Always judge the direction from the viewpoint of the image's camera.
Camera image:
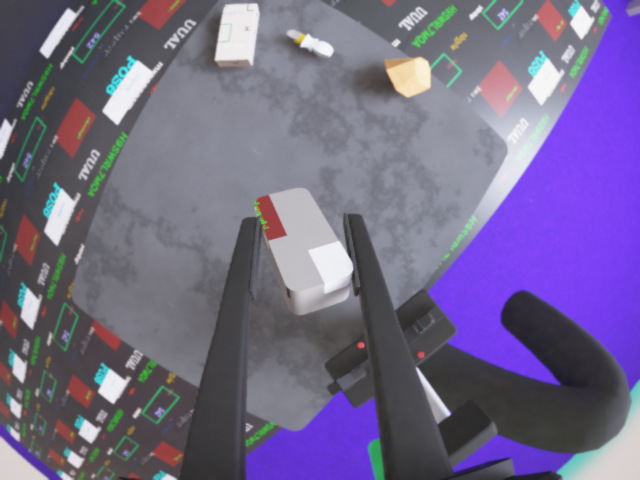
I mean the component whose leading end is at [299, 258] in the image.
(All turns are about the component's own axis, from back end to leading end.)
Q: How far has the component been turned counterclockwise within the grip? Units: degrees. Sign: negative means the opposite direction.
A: 19
